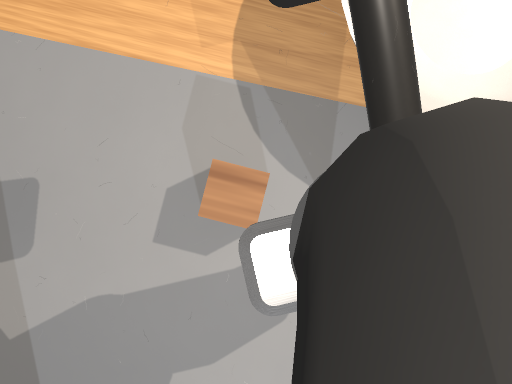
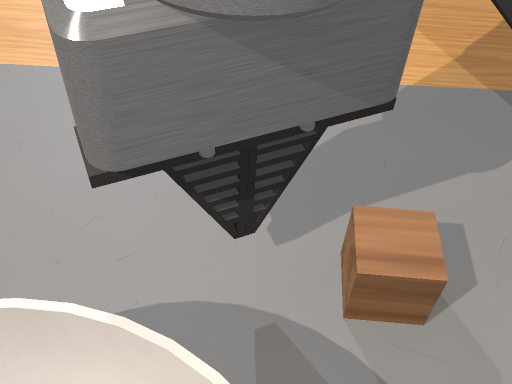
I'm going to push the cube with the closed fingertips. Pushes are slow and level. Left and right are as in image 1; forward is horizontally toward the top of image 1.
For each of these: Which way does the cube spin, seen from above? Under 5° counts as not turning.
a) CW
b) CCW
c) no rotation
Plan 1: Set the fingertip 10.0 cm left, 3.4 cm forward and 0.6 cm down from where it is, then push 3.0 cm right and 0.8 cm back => c
